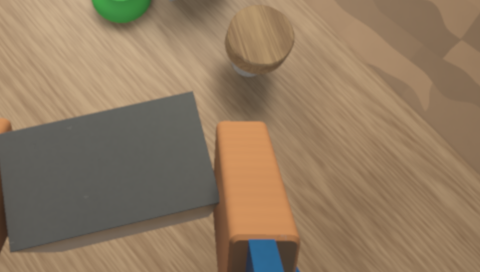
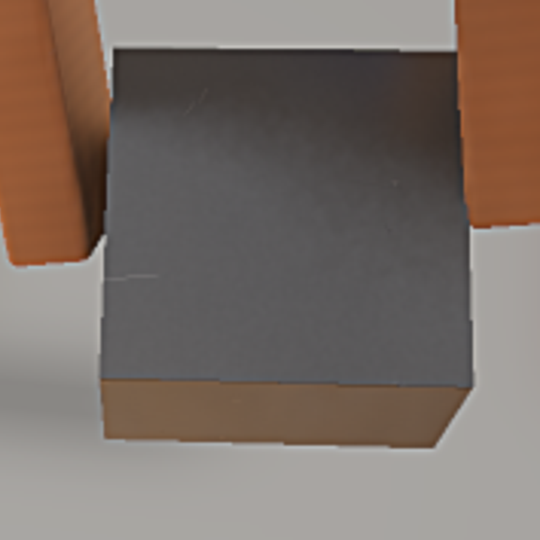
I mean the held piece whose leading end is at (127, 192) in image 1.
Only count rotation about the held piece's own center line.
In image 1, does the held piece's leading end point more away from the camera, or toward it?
away

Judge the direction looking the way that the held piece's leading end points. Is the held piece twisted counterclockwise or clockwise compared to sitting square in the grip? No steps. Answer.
counterclockwise
